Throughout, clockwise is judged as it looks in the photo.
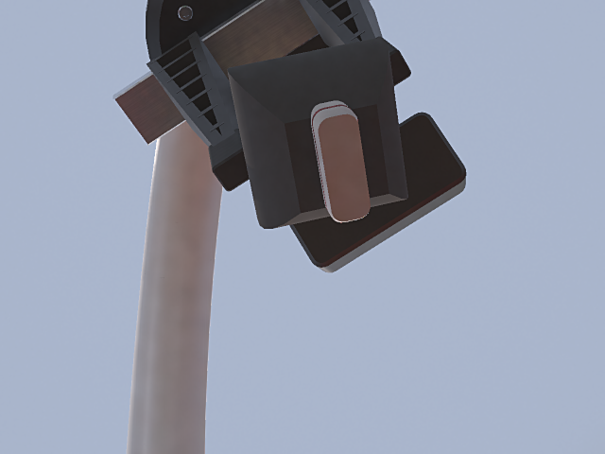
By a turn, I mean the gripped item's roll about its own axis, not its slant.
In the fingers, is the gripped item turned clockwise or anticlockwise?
clockwise
